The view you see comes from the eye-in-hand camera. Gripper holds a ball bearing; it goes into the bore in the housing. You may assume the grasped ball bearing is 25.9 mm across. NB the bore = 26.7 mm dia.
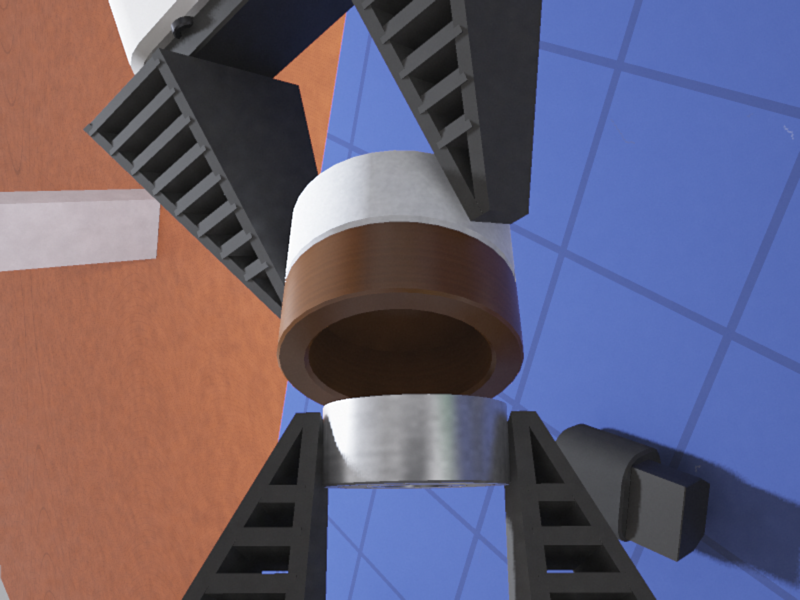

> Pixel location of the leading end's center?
(414, 408)
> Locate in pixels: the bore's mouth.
(400, 364)
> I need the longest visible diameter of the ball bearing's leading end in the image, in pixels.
183 px
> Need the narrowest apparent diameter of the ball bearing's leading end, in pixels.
24 px
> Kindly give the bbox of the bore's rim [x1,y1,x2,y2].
[308, 311, 492, 408]
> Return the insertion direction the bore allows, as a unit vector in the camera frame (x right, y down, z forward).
[0.00, -0.80, 0.60]
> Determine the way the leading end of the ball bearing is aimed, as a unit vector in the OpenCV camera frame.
[-0.01, -0.96, 0.27]
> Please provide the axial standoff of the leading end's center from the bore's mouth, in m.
0.0063 m
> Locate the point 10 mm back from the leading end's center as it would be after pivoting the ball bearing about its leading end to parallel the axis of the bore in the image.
(415, 474)
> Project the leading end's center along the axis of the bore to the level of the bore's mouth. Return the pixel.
(414, 369)
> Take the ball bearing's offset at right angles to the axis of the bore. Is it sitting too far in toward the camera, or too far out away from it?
Too far out away from it
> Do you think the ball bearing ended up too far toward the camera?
No
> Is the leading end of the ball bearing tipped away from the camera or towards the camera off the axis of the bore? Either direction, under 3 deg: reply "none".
Towards
